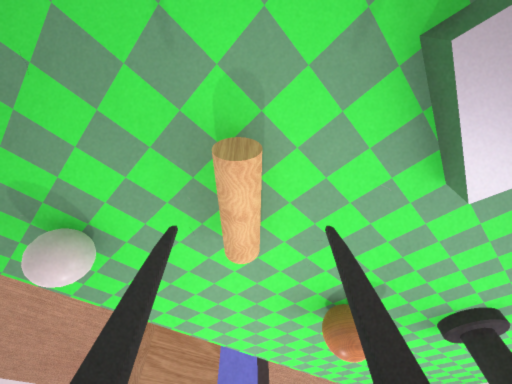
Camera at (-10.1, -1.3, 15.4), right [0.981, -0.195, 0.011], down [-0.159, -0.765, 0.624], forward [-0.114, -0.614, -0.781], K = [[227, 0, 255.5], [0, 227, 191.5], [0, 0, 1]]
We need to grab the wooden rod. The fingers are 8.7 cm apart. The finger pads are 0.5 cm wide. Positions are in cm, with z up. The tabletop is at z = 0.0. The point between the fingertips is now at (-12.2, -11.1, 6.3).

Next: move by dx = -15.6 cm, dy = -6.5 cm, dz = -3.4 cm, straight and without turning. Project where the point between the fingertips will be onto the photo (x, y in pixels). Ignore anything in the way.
(106, 269)

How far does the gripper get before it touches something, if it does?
About 13.2 cm

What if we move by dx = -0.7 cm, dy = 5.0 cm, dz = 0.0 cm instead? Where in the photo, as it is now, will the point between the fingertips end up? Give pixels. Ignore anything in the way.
(213, 156)

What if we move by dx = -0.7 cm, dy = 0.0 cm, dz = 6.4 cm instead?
(232, 358)
